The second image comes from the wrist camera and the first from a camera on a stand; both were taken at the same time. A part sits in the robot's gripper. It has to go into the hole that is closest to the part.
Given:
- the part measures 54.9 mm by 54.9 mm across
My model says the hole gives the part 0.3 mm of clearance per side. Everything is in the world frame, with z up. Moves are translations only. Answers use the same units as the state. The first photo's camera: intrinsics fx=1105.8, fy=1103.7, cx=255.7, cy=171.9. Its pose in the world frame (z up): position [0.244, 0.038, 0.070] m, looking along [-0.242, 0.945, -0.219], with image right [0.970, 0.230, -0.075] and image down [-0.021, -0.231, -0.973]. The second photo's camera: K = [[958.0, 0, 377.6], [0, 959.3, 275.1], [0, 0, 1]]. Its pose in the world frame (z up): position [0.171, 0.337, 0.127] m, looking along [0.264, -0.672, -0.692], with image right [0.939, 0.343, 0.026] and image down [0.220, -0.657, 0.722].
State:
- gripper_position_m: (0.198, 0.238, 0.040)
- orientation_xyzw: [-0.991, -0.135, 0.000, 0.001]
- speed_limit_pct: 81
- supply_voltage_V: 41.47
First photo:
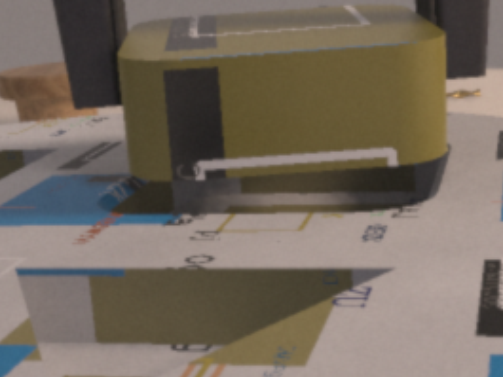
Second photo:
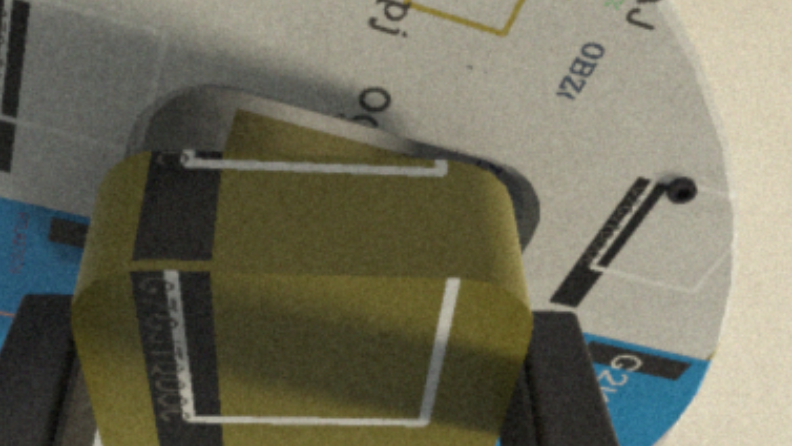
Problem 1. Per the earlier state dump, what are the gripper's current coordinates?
(0.198, 0.238, 0.040)
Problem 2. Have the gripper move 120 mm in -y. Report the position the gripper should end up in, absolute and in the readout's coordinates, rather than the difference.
(0.198, 0.118, 0.040)
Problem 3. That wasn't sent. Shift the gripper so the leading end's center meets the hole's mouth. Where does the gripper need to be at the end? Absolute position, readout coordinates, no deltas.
(0.198, 0.236, 0.033)
